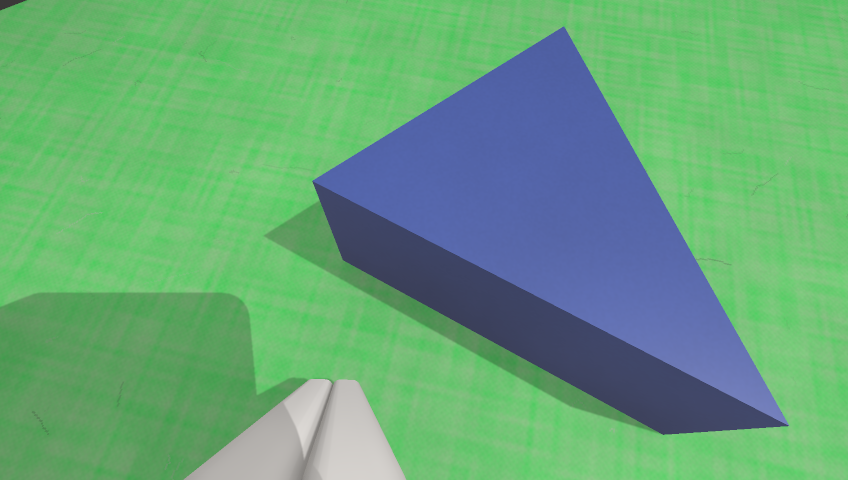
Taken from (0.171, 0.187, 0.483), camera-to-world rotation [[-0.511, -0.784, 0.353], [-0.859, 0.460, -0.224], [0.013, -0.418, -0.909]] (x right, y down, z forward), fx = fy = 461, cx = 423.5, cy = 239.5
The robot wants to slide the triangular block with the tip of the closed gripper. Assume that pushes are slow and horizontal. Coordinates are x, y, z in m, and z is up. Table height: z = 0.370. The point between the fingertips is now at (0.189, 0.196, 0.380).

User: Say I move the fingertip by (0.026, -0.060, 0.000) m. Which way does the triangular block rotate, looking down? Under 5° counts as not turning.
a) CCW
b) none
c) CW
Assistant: c
